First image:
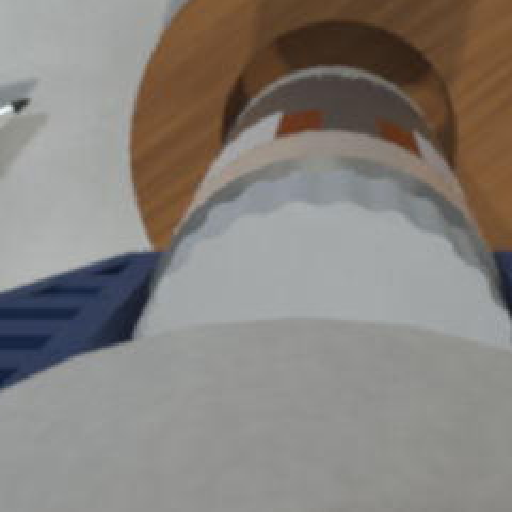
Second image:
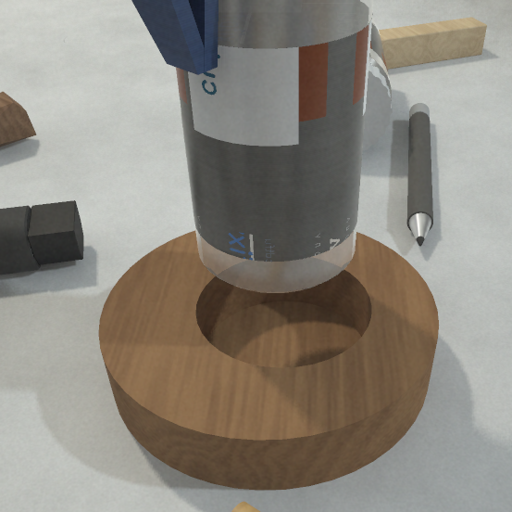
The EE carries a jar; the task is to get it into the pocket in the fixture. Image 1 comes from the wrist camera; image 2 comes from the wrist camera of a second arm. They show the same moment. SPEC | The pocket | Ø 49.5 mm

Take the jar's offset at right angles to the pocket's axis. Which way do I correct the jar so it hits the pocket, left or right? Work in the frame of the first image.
right
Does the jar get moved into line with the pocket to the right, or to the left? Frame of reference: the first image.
right
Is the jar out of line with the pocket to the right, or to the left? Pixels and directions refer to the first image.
left
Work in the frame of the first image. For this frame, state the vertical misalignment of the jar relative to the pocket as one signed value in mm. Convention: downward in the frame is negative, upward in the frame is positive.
-3.0 mm
